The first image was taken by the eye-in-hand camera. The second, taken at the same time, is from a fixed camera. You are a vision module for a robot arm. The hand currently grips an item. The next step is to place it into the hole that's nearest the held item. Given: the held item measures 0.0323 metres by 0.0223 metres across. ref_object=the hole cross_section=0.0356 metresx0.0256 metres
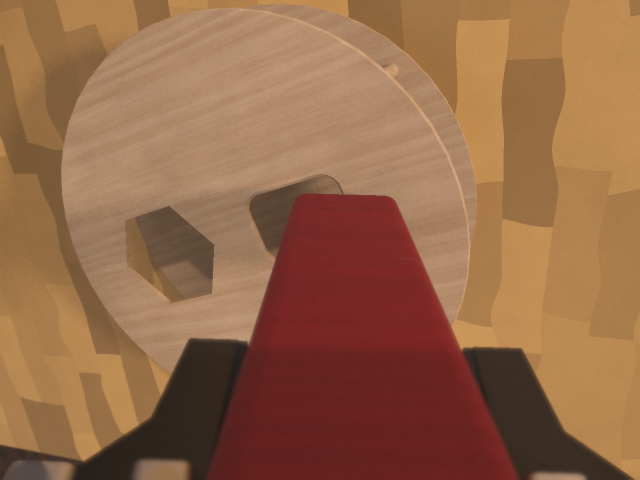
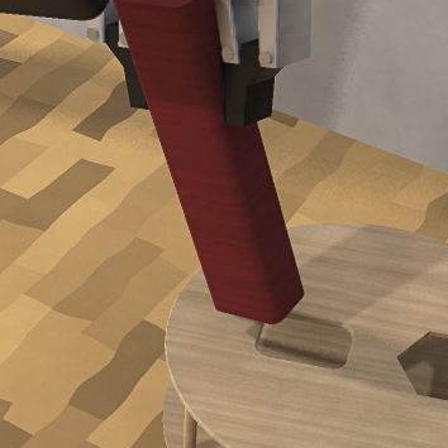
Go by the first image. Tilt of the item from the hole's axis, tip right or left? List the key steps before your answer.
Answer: Tip at (344, 229)
50 mm back along its center line: (347, 292)
If it were straight, that would be at (288, 312)
The difference has a component of 57.2 px right
At about 4.24 px/mm, that's 57.2 / 4.24 = 13.5 mm
Its rear end leans asin(13.5 / 50) = 16° that way, so its tip points left
Answer: Left

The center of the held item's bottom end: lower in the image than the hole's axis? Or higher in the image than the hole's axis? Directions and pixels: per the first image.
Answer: Higher

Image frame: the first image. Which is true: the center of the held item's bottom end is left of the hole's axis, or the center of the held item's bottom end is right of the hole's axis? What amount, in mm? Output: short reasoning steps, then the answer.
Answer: Tip at (344, 229), hole at (299, 221)
Gap along the axis ≈ 13.5 mm
Pushed straight in, it lands at (355, 214)
Its miss has a component of 55.9 px right
Scale that way ≈ 2.86 px/mm
Offset = 55.9 / 2.86 = 19.5 mm
Answer: 19.5 mm right

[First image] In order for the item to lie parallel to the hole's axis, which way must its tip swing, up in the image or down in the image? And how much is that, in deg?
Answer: 7° up

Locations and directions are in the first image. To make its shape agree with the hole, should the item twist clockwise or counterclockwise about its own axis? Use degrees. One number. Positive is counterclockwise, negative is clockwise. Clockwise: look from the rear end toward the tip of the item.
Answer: 22

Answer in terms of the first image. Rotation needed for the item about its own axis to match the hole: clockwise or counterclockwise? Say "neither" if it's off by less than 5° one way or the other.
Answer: Counterclockwise
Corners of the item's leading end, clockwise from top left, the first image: (292, 192), (399, 195), (394, 265), (292, 262)
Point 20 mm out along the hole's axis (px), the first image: (278, 244)
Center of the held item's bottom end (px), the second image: (259, 299)
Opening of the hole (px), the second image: (305, 339)
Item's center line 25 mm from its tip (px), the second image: (244, 249)
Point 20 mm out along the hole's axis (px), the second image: (310, 301)
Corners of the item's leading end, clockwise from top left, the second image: (242, 274), (308, 290), (277, 326), (210, 309)
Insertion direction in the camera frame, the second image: [-0.10, 0.70, 0.70]
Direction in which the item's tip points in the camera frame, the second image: [0.20, 0.72, 0.67]
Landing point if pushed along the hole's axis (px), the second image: (257, 325)

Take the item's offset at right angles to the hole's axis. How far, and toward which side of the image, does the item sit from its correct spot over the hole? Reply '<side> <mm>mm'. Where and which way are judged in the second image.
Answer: left 19.5mm

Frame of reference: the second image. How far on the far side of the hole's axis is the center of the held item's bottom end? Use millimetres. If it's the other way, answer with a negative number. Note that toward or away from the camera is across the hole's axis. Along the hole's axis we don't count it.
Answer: 5.3

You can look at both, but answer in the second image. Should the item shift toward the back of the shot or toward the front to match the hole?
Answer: Toward the front
